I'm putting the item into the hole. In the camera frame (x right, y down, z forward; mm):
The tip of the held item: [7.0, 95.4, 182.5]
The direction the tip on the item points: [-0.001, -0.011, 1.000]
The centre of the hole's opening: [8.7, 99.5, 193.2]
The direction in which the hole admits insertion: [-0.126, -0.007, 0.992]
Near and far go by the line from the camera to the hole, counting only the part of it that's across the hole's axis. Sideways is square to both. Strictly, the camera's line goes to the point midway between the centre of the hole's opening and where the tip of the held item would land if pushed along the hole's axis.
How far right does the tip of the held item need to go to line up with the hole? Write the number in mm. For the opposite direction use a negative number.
1.6
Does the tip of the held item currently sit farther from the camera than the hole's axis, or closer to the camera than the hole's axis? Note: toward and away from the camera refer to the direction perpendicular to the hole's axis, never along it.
closer
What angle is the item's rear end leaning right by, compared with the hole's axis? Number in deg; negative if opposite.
-7
